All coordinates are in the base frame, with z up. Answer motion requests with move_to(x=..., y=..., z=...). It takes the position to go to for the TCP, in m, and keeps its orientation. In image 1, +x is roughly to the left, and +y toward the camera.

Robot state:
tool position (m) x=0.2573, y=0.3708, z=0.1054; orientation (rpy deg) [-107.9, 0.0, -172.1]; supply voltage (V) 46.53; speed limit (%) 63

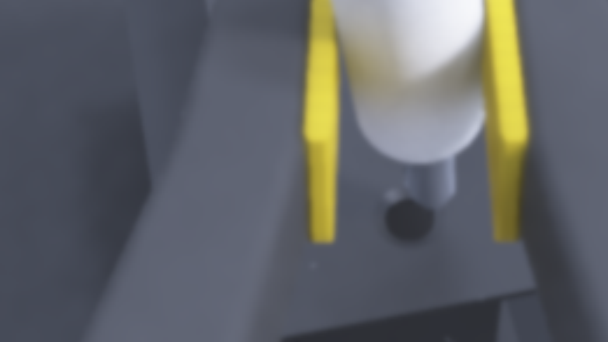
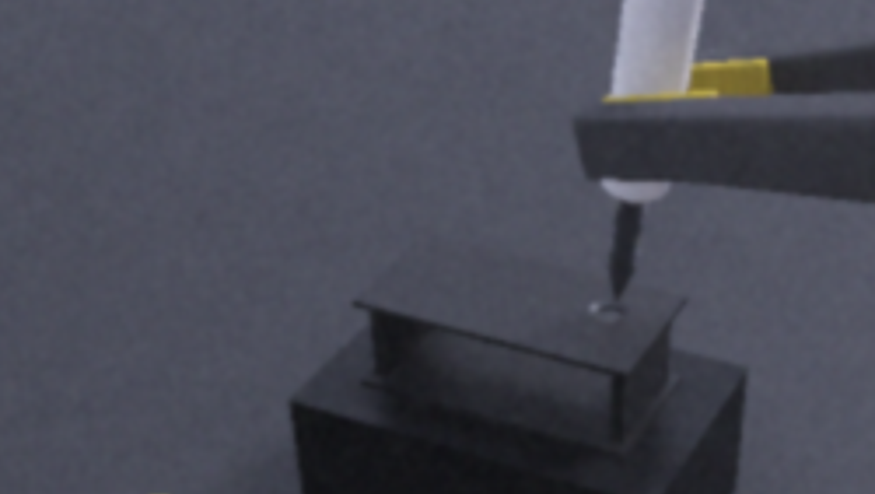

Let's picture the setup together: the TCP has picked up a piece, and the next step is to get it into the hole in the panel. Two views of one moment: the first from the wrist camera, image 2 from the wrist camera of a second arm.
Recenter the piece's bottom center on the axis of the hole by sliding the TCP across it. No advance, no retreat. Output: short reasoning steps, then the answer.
Now at x=0.2573, y=0.3708, z=0.1054
Move by x=0.0031, y=0.0007, z=0.0000
x: 0.2573 + 0.0031 = 0.2604
y: 0.3708 + 0.0007 = 0.3715
z: 0.1054 + 0.0000 = 0.1054
So: move_to(x=0.2604, y=0.3715, z=0.1054)
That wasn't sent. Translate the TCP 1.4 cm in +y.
move_to(x=0.2573, y=0.3848, z=0.1054)
